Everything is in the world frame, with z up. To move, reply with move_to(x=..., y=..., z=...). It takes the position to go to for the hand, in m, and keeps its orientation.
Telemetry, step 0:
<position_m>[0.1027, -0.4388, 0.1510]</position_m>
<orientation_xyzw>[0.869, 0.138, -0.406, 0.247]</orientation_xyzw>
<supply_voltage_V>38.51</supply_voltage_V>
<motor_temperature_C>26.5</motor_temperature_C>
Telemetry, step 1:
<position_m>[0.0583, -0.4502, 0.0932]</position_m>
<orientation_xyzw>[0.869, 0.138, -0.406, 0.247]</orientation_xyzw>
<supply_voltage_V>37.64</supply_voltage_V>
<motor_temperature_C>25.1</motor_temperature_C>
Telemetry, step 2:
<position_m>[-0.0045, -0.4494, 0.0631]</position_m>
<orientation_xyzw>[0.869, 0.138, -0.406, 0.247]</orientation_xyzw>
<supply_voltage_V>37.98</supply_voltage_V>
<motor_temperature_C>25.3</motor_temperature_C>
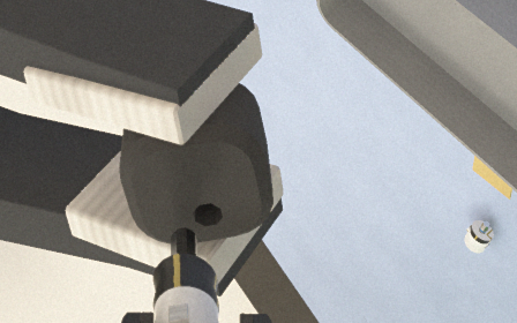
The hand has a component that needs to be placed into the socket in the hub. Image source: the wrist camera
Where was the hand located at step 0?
[0.1027, -0.4388, 0.1510]
